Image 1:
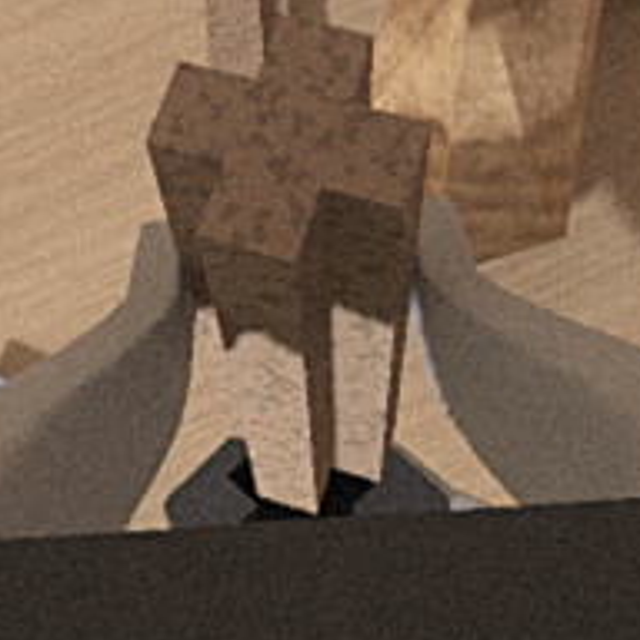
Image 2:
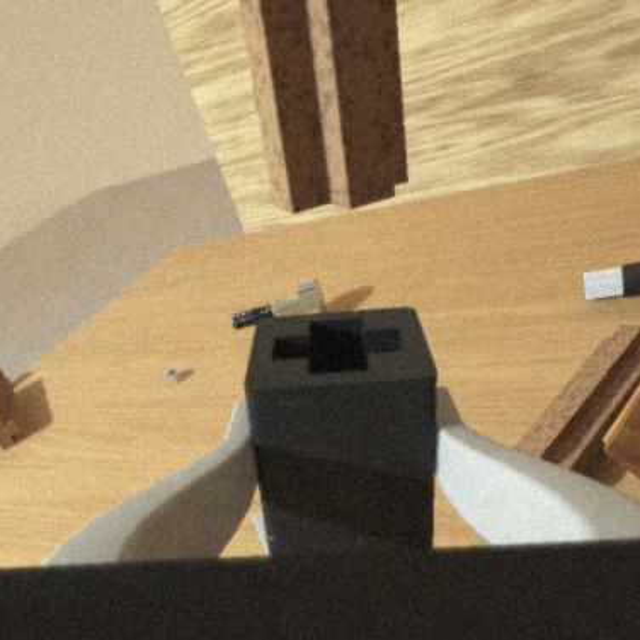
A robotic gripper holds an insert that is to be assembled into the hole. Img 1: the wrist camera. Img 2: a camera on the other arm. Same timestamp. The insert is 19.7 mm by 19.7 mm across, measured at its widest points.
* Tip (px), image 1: (311, 430)
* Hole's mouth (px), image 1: (306, 504)
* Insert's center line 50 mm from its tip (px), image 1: (298, 272)
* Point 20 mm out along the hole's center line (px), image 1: (308, 459)
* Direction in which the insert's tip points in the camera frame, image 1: [0.09, 0.42, 0.90]
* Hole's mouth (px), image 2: (337, 343)
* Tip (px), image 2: (340, 194)
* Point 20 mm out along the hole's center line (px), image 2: (329, 225)
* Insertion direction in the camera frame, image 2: [0.10, 0.85, 0.51]
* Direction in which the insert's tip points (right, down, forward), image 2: [0.17, 0.85, 0.51]
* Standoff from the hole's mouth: 24.2 mm
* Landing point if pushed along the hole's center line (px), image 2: (348, 339)
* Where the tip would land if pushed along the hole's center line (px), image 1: (308, 488)
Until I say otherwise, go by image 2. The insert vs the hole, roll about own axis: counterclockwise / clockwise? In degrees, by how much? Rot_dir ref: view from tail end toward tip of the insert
Counterclockwise, 26°
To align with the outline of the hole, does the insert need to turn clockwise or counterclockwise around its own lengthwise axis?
Clockwise
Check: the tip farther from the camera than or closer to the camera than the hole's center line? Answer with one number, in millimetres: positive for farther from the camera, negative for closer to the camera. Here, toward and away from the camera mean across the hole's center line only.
1.5
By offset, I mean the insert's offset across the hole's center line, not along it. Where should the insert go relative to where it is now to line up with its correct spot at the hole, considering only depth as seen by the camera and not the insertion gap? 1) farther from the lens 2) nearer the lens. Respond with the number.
2
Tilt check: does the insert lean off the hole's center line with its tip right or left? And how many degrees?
Right, 4°
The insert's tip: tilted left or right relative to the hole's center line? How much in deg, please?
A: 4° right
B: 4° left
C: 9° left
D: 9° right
A
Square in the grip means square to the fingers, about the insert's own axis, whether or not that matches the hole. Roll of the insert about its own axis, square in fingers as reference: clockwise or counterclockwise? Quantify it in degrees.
Clockwise, 22°
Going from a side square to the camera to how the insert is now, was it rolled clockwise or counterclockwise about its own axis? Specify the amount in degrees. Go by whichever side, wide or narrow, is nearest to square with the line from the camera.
Counterclockwise, 26°
